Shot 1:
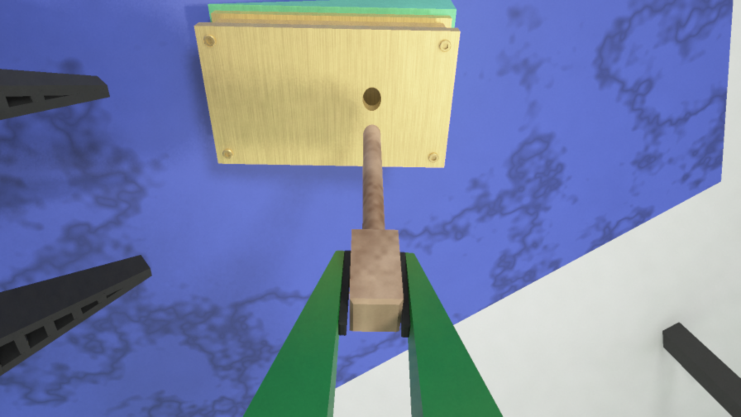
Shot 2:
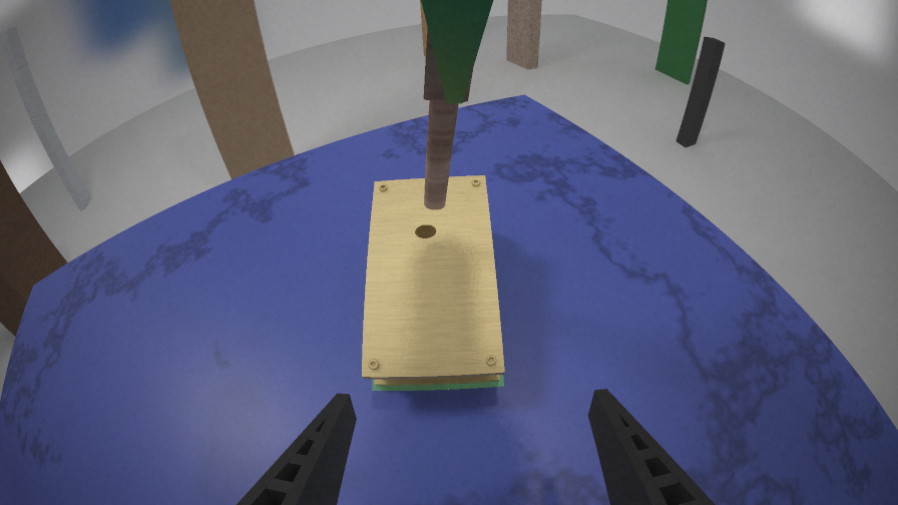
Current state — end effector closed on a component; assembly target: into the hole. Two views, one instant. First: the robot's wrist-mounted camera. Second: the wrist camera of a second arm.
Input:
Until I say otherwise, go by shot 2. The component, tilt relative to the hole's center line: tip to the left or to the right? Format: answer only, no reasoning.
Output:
Left
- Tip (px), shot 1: (371, 135)
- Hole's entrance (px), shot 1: (371, 99)
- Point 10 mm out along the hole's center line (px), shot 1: (371, 107)
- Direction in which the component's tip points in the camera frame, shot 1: [-0.01, -0.65, 0.76]
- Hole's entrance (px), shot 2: (425, 231)
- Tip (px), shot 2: (434, 203)
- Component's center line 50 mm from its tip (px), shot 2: (442, 116)
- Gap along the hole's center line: 23 mm
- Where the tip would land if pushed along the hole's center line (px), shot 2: (437, 230)
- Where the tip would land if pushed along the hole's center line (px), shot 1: (371, 112)

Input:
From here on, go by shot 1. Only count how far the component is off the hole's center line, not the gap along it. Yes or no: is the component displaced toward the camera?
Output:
No

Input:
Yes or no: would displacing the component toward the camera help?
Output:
Yes
